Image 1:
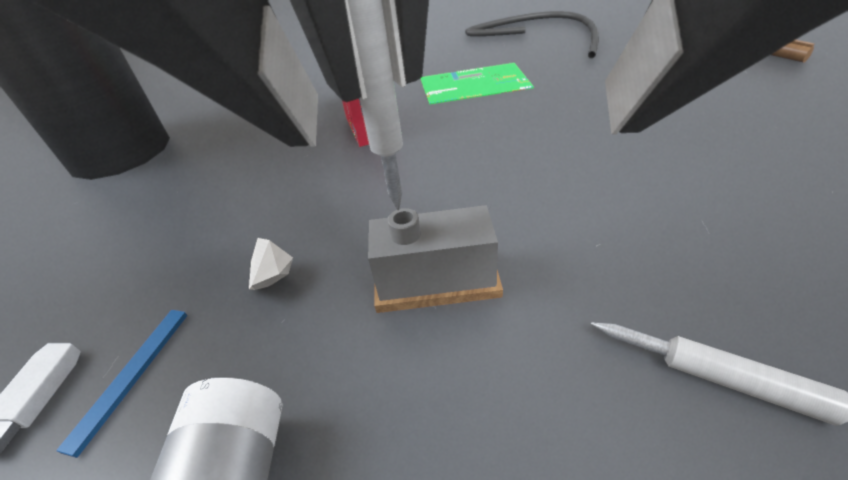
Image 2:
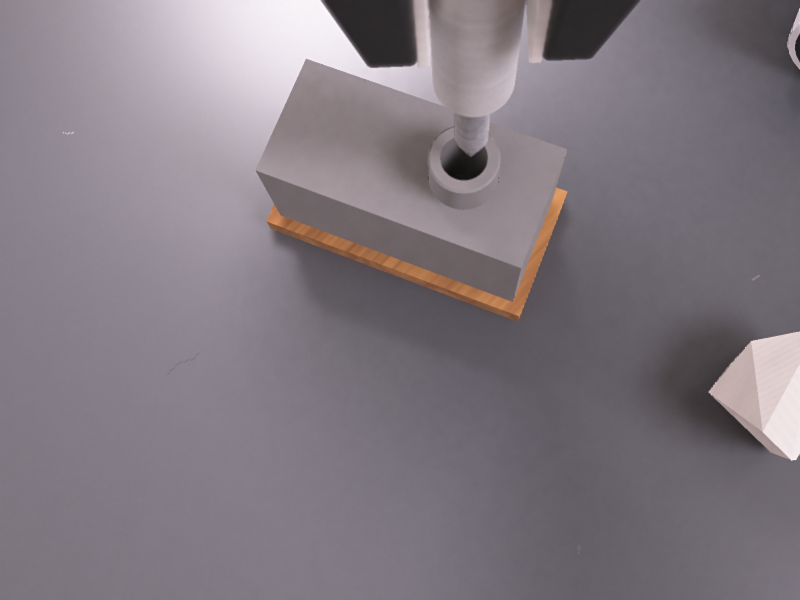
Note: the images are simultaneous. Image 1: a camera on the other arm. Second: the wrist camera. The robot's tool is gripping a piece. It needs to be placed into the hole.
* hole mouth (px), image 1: (402, 217)
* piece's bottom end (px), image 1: (398, 210)
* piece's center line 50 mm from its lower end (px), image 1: (376, 90)
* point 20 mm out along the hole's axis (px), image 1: (396, 177)
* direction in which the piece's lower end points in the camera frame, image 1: [0.10, 0.73, 0.68]
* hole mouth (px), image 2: (464, 157)
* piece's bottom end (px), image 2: (470, 154)
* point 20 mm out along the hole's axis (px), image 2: (464, 111)
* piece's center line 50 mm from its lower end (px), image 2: (476, 6)
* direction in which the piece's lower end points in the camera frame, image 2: [0.06, 0.23, 0.97]
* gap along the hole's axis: 0.39 cm
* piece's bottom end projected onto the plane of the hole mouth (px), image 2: (470, 162)
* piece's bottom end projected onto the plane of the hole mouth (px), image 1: (399, 217)

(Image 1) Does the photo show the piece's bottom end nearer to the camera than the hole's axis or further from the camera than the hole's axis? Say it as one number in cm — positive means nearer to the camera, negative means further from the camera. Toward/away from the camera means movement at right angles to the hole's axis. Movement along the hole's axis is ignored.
-0.05

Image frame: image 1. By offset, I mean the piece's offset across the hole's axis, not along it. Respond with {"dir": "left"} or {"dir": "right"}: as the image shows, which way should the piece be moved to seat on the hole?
{"dir": "right"}

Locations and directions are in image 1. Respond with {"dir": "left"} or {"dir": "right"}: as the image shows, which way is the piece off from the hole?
{"dir": "left"}

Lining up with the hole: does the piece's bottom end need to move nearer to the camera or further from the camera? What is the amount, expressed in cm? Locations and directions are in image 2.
further, 0.08 cm

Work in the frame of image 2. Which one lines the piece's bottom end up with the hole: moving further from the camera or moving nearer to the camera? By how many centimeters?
further, 0.08 cm

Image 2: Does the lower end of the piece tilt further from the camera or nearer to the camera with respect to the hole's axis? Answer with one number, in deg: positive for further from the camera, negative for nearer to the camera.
0
